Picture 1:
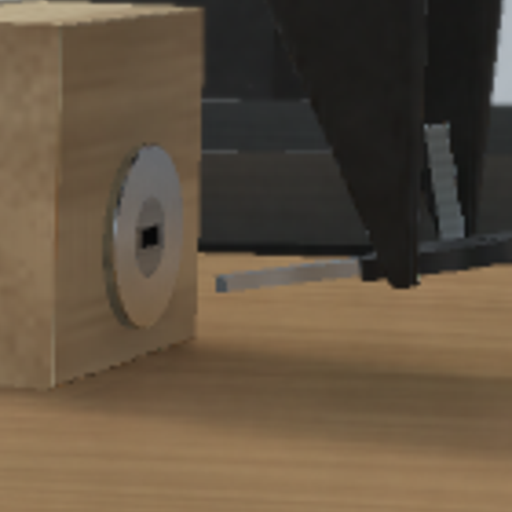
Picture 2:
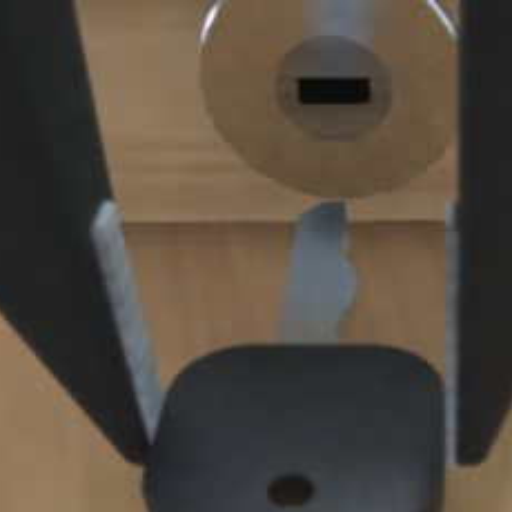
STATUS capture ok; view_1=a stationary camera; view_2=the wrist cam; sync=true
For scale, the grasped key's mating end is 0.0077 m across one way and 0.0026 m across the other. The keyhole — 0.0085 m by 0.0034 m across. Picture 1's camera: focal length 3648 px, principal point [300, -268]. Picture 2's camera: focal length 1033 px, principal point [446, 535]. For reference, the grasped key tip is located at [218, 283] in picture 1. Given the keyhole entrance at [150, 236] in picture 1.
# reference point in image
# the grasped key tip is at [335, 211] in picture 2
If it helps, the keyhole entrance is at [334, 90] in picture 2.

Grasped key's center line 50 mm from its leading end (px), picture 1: [496, 249]
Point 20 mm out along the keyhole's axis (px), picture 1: [259, 244]
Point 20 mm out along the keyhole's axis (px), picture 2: [324, 203]
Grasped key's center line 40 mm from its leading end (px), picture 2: [303, 439]
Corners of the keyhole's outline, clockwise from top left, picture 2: [296, 77], [369, 77], [371, 103], [299, 104]
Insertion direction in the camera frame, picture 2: [-0.01, -0.84, 0.55]
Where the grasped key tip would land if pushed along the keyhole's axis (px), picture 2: [341, 143]
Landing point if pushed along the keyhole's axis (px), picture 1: [149, 278]
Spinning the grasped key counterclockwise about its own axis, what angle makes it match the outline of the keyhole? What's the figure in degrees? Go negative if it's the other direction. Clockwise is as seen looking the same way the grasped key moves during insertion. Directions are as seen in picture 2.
0
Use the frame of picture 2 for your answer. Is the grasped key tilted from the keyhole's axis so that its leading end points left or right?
Right
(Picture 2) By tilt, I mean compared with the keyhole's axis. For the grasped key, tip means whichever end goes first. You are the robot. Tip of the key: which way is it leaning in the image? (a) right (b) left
a
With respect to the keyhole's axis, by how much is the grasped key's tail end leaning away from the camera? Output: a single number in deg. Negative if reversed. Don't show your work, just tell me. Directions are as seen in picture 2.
-10
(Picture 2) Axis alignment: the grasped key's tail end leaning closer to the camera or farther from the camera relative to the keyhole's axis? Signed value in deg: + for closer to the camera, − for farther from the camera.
10
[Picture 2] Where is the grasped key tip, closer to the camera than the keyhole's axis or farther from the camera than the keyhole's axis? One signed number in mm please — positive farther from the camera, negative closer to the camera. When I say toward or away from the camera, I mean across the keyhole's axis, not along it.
7
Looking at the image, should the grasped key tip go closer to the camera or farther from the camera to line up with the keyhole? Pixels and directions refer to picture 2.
Closer
